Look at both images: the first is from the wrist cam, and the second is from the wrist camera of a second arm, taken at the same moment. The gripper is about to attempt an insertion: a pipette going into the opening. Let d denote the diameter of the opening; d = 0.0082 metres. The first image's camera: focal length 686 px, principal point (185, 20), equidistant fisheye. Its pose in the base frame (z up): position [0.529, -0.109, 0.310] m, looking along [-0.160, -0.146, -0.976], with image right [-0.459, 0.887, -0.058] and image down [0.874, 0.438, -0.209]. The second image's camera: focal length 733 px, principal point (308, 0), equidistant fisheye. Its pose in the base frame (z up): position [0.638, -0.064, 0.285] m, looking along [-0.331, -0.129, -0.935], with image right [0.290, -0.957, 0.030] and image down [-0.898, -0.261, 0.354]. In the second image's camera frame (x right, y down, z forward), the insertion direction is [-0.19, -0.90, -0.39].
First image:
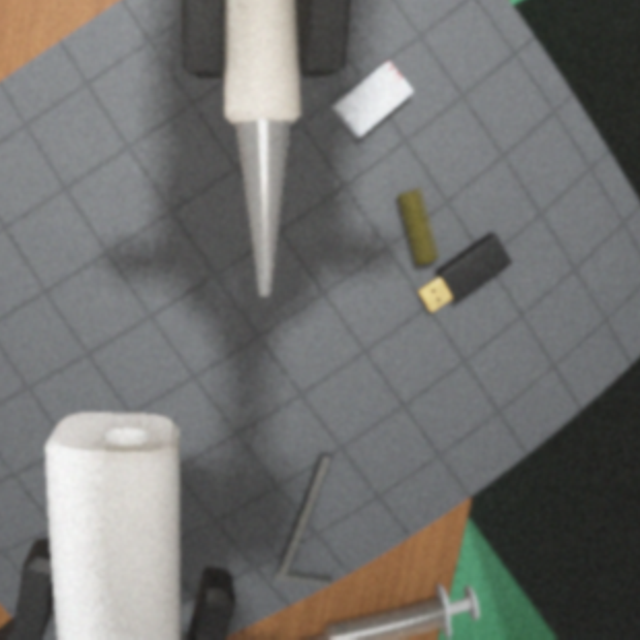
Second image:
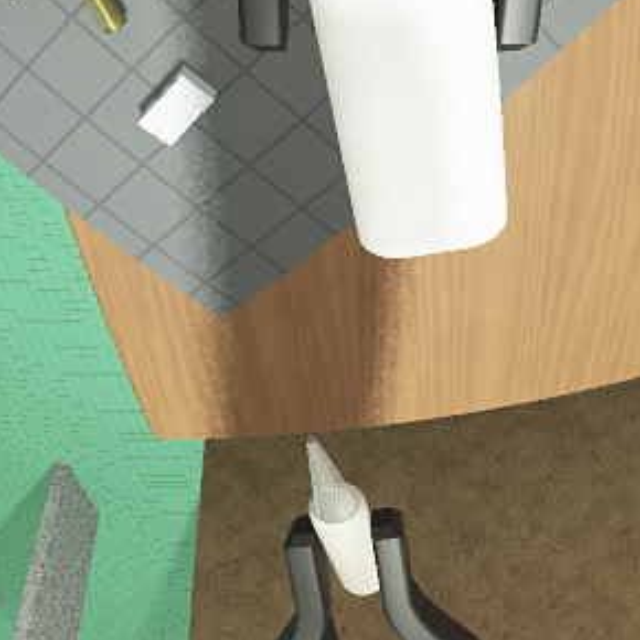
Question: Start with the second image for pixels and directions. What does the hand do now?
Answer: Move the pipette 23.2 mm right and 16.0 mm away from the camera. Then guide it straight in.
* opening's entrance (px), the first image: (126, 436)
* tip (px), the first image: (265, 295)
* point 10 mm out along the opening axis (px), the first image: (125, 382)
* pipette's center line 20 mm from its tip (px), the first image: (263, 152)
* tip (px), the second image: (311, 439)
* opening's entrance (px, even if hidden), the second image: (416, 220)
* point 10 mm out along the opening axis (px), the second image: (423, 266)
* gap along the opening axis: 27.9 mm
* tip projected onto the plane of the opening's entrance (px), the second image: (272, 332)
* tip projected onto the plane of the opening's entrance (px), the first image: (263, 478)
